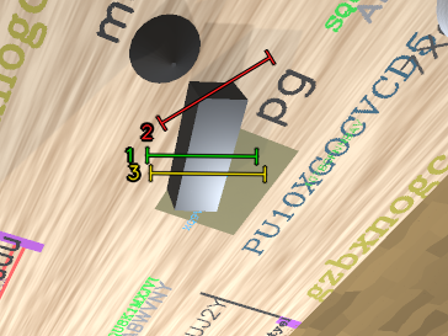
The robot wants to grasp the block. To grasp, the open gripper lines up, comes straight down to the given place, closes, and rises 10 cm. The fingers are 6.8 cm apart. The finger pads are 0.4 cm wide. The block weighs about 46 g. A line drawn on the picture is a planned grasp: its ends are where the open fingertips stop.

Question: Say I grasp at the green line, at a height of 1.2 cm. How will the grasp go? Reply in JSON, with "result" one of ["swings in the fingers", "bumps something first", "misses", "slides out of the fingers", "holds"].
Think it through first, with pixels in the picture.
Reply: Open fingertips: [147, 155] and [256, 156]
Way in: clear.
The fingers overlap it by 1.3 cm from their tips.
Width at the pads: 2.6 cm
Once gripped, the pads press on it head-on.
Weight: about 46 g
Center of mass: [203, 148], 0.5 cm horizontally from the middle of where it's gripped
The pads can hold that.
Answer: {"result": "holds"}
